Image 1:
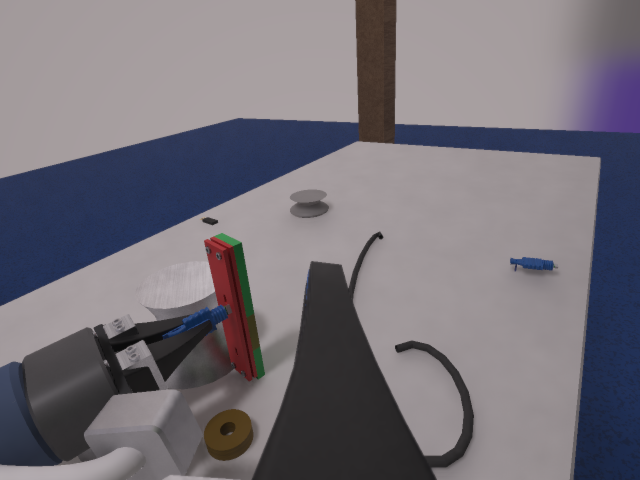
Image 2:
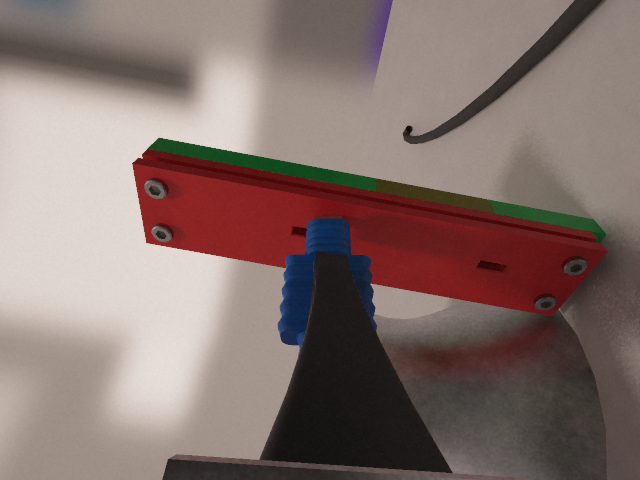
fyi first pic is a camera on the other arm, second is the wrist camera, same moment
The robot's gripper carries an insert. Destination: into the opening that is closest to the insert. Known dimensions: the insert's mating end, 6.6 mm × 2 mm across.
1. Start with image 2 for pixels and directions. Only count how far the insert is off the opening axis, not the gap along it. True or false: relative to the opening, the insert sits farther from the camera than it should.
False
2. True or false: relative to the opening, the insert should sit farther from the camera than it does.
True
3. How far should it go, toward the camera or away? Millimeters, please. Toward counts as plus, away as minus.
-6 mm
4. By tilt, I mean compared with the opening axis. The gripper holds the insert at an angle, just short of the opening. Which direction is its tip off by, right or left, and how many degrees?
Left, 5 degrees
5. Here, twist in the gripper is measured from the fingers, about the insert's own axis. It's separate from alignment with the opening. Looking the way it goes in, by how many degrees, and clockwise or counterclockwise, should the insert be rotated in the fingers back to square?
It should be rotated 9° clockwise back to square.
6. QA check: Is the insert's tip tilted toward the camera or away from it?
The tip is tilted 7° toward the camera.
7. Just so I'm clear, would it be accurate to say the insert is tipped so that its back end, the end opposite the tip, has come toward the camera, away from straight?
No
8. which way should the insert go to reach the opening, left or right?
left
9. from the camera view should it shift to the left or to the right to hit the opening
to the left
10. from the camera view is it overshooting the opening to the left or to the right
to the right
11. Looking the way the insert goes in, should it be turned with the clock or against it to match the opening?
With it
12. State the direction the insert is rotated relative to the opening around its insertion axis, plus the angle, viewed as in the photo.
counterclockwise, 9°
